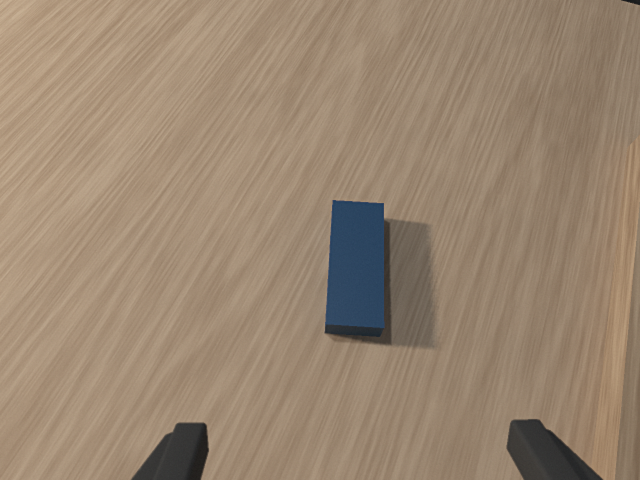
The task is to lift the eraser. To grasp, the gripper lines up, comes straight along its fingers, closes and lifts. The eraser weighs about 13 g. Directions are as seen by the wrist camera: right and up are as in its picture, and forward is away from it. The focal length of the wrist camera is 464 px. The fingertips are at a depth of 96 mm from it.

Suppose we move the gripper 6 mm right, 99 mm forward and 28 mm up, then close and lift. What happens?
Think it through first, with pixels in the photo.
Open fingertips: (280, 270) and (427, 270)
Their height above the table: 10 mm
Way in: clear.
The fingers overlap it by 6 mm from their tips.
Width at the pads: 23 mm
Once gripped, the pads press on it about 5° from head-on.
Weight: about 13 g
Center of mass: (355, 265)
The pads can hold that.
Answer: It's held firmly, and lifts cleanly.

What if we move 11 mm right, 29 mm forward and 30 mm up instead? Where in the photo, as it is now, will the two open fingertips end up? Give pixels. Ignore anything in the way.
(274, 277) and (504, 276)

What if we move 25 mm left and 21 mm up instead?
(86, 334) and (386, 332)

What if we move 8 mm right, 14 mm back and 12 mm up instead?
(233, 400) and (583, 397)

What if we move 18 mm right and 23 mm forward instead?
(300, 399) and (541, 396)

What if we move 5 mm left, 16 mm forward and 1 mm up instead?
(202, 406) and (458, 403)

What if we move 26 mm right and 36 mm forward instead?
(332, 382) and (548, 380)

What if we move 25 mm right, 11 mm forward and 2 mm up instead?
(330, 409) and (597, 407)
